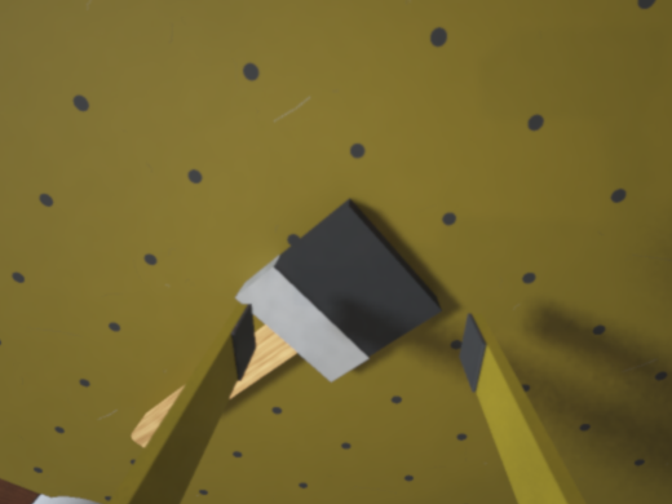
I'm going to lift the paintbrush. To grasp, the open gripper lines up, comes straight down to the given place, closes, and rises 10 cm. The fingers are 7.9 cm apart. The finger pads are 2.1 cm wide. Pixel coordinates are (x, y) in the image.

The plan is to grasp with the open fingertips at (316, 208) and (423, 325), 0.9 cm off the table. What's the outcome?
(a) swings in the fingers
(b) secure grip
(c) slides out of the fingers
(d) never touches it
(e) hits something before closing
b
